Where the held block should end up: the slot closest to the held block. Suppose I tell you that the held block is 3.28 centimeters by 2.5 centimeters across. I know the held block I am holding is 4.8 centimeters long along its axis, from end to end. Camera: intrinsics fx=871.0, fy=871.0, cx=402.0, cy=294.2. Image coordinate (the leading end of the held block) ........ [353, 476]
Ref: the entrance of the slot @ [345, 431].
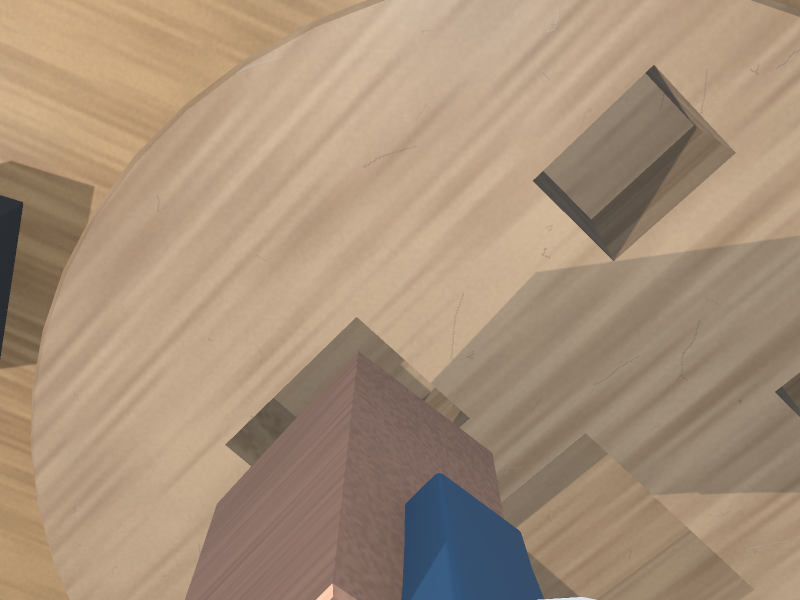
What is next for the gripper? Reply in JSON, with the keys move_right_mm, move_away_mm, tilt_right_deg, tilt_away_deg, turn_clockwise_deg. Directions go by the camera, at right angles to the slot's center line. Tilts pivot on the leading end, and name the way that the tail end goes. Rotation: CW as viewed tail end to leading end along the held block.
{"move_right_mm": -2.7, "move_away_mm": 4.2, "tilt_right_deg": -4, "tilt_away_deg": 0, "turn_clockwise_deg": 3}
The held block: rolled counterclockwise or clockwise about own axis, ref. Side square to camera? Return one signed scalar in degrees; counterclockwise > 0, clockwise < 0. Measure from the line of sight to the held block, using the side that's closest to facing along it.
-35
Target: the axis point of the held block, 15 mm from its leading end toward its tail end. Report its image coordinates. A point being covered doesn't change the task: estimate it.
[347, 540]
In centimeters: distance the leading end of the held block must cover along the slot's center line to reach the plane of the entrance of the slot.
1.92 cm
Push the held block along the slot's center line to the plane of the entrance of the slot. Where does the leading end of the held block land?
[366, 413]
